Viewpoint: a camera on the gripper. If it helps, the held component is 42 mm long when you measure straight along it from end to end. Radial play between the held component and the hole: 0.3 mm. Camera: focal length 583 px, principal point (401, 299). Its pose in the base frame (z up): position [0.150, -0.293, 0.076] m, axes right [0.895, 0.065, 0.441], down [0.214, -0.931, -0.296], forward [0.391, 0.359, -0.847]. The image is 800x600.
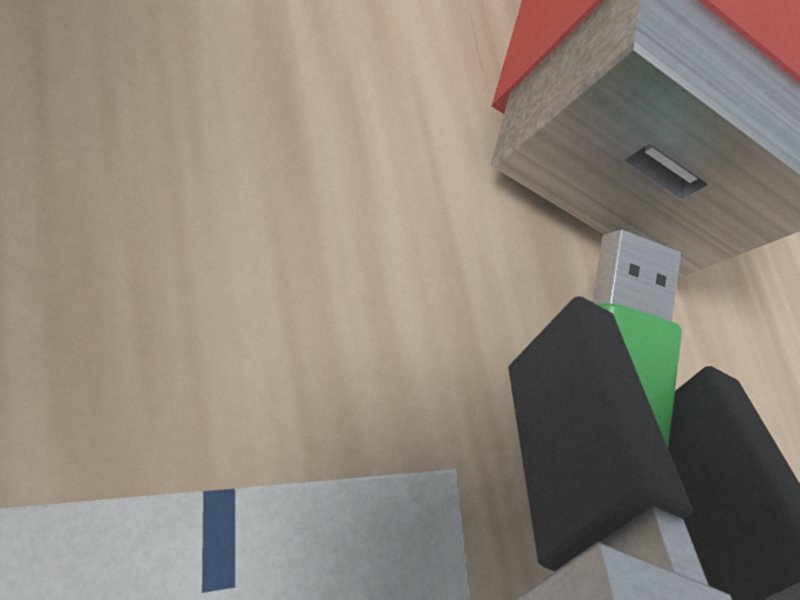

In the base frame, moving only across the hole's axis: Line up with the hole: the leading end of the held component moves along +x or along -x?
-x

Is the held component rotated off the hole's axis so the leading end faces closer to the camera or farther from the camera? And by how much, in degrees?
closer, 16°

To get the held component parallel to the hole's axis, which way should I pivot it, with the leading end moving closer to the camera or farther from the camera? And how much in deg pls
farther, 16°

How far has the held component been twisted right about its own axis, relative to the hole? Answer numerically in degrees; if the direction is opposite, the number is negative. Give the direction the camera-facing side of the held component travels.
-2

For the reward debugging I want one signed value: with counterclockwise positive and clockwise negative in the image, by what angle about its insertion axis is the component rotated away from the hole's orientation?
2°

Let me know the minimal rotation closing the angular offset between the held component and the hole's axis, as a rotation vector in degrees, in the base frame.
[-12, 3, -10]

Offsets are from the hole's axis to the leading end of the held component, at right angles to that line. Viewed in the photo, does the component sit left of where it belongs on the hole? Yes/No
Yes

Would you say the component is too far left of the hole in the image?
Yes

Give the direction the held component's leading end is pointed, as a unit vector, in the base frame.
[0.06, 0.97, 0.22]

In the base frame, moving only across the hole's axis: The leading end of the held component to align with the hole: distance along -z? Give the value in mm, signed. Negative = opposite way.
-6.4

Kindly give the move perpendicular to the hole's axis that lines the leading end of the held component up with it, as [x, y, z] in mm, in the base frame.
[-2.9, 0.7, 6.4]

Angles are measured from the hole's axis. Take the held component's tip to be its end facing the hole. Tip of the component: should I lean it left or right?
Left.

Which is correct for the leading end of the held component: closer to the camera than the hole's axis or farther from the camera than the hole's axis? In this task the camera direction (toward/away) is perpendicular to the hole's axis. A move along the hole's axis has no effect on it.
farther
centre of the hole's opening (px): (666, 172)
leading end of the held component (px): (641, 242)
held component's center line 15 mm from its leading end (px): (628, 335)
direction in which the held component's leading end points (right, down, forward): [0.21, -0.96, 0.19]
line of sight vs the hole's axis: 48°
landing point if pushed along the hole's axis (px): (646, 200)
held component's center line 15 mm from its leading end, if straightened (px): (632, 326)
